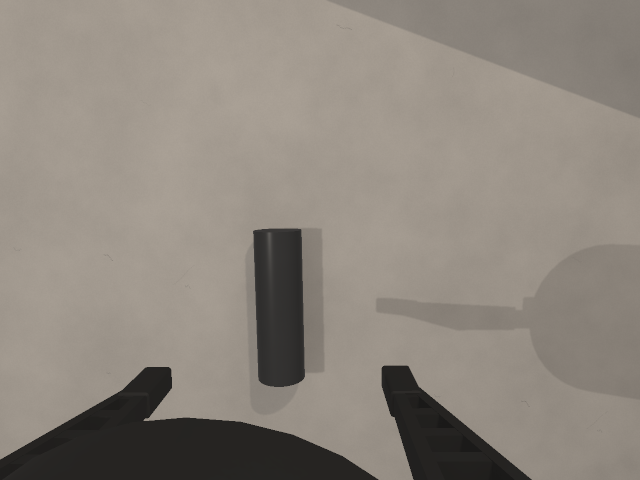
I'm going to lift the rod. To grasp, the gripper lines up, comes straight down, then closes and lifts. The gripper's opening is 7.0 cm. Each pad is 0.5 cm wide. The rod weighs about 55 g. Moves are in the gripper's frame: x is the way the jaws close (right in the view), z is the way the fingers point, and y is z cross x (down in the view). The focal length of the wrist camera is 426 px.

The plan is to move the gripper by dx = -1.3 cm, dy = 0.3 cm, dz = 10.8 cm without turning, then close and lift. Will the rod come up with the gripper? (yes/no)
no

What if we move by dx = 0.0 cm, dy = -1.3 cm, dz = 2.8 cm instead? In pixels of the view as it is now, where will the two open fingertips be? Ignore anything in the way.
[195, 314] and [371, 313]

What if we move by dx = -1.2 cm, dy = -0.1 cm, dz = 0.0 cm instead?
[136, 373] and [345, 372]

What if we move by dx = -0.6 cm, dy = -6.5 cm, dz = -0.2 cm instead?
[140, 183] and [363, 181]

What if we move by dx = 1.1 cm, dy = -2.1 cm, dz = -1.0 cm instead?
[194, 325] and [422, 324]

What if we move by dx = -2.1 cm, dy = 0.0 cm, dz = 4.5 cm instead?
[159, 334] and [318, 333]

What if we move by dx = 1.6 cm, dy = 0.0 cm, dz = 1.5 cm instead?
[228, 359] and [417, 358]

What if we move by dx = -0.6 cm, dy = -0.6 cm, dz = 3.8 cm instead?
[187, 325] and [353, 324]
